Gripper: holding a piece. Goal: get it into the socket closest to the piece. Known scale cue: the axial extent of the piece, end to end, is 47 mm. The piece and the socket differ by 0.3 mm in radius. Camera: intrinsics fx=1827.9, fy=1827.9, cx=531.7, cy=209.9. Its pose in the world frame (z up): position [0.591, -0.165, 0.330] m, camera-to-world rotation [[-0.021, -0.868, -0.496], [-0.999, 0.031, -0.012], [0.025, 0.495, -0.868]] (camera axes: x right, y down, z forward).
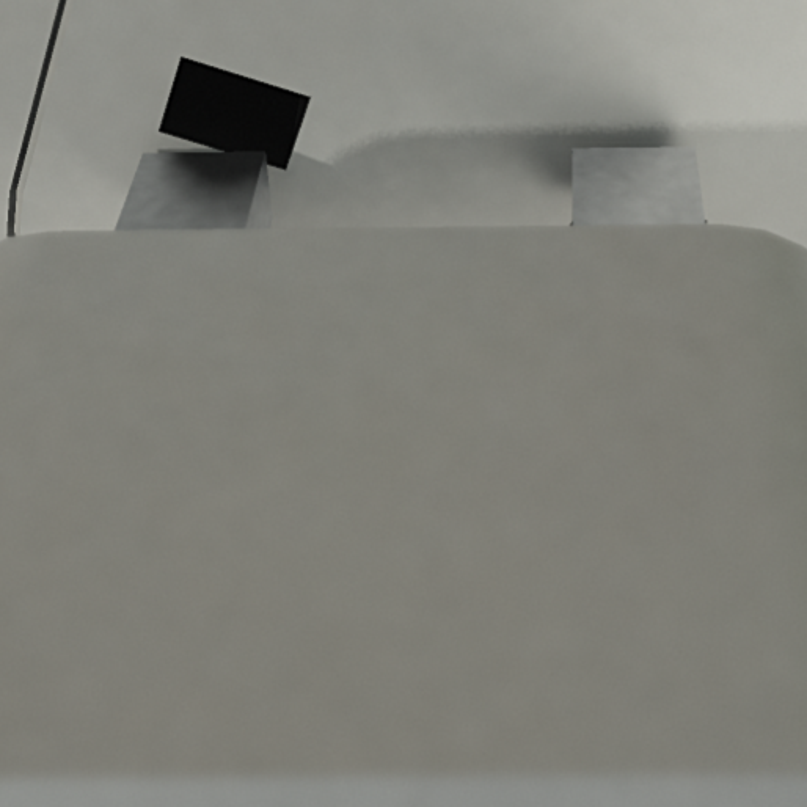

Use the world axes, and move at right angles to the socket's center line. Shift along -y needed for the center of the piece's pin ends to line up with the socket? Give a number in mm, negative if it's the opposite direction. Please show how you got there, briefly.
Move right ≈ 0.9 mm, along [-0.09, -1.00, 0.00]
Move farther from the camera ≈ 0.3 mm, along [-1.00, 0.09, 0.00]
y: 0.9 × -1.0 + 0.3 × 0.09 = -0.9 mm
Answer: 0.9
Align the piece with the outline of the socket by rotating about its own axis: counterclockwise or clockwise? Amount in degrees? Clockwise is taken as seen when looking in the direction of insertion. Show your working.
Across its tip, its midline runs from (149, 181) to (693, 175)
Matched to the socket, that would run from (155, 94) to (672, 257)
So it's rolled about 21° counterclockwise
Answer: Clockwise, 21 deg
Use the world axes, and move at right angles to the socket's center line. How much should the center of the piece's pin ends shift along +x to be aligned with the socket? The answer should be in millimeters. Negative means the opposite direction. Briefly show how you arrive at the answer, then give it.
Move right ≈ 0.9 mm, along [-0.09, -1.00, 0.00]
Move farther from the camera ≈ 0.3 mm, along [-1.00, 0.09, 0.00]
x: 0.9 × -0.09 + 0.3 × -1.0 = -0.4 mm
Answer: -0.4
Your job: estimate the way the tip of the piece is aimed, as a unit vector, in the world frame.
[0.05, -0.04, -1.00]
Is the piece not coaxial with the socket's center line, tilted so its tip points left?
No
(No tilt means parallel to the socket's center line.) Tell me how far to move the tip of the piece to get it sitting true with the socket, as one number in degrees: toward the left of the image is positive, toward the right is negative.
2°
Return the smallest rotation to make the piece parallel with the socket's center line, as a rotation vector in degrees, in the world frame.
[2, 3, 0]
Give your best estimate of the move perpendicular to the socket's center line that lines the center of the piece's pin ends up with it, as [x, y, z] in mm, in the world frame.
[-0.3, -0.8, 0.0]
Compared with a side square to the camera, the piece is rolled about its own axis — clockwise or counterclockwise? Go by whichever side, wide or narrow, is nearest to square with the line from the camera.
Counterclockwise
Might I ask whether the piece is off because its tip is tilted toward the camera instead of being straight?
Yes
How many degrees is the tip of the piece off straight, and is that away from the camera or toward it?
3°, toward the camera
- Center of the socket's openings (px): (437, 177)
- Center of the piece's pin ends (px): (420, 178)
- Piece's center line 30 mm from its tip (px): (373, 588)
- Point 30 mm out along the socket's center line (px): (422, 554)
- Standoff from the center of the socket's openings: 0.7 mm
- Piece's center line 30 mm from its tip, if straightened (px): (399, 559)
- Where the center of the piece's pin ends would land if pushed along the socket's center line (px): (421, 171)
